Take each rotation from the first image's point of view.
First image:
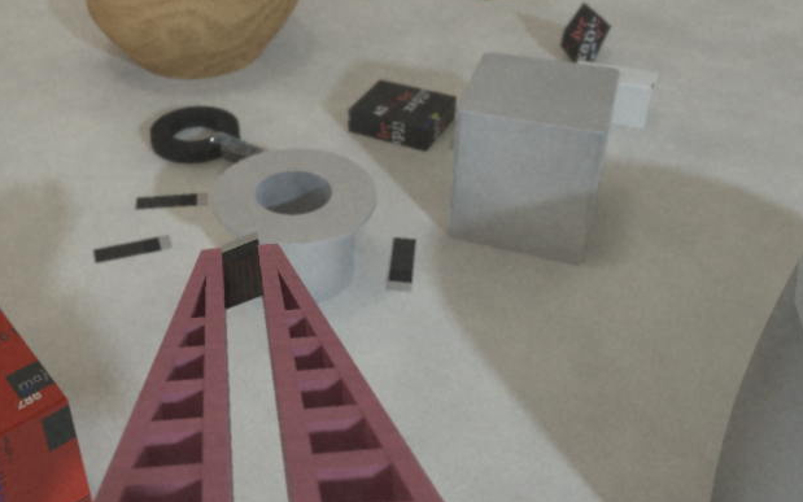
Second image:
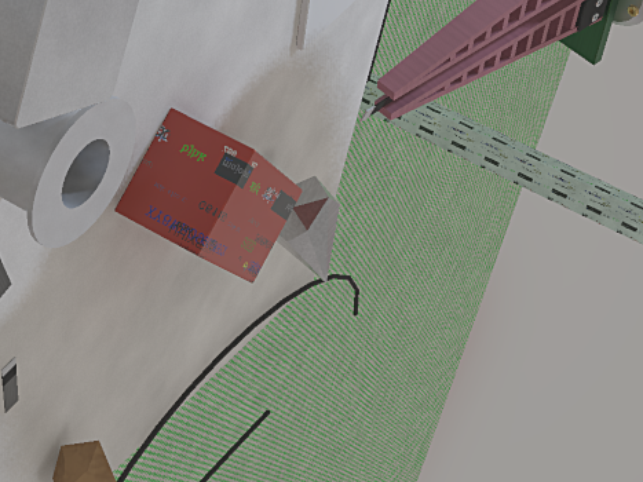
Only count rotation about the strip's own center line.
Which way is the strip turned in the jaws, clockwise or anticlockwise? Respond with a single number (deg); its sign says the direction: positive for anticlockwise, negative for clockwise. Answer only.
18
